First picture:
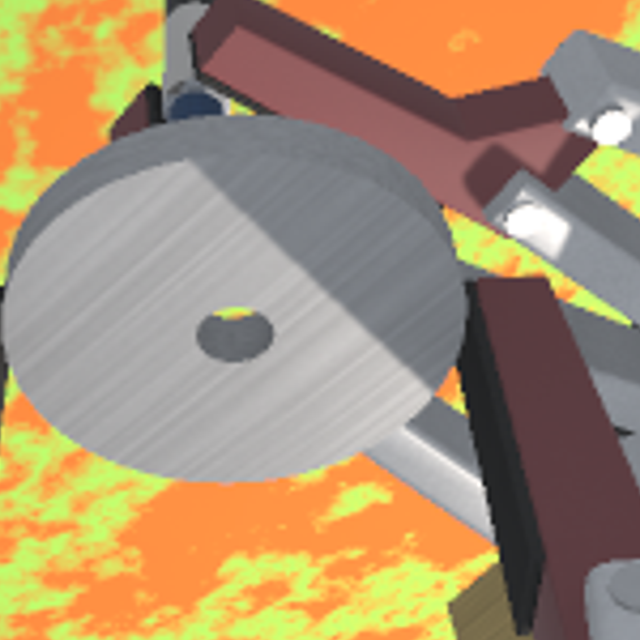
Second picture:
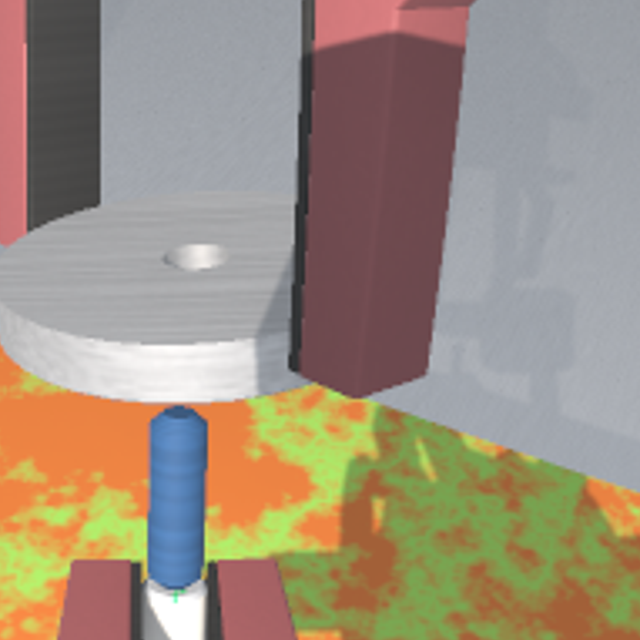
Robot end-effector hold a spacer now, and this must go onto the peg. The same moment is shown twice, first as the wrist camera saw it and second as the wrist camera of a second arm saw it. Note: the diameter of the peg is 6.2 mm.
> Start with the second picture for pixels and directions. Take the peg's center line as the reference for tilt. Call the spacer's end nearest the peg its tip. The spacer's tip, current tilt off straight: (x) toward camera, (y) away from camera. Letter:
y

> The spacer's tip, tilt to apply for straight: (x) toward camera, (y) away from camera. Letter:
x

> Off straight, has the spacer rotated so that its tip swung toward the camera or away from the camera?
Away from the camera

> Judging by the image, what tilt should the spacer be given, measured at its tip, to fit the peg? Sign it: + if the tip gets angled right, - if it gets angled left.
-5°

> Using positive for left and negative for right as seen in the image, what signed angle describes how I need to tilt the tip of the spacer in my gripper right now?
5°

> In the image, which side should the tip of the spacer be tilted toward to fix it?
Left

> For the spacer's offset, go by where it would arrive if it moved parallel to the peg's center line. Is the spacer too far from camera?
No

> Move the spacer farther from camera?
Yes

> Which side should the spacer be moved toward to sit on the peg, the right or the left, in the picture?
left

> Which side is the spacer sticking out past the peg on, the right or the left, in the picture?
right

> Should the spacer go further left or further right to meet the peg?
left
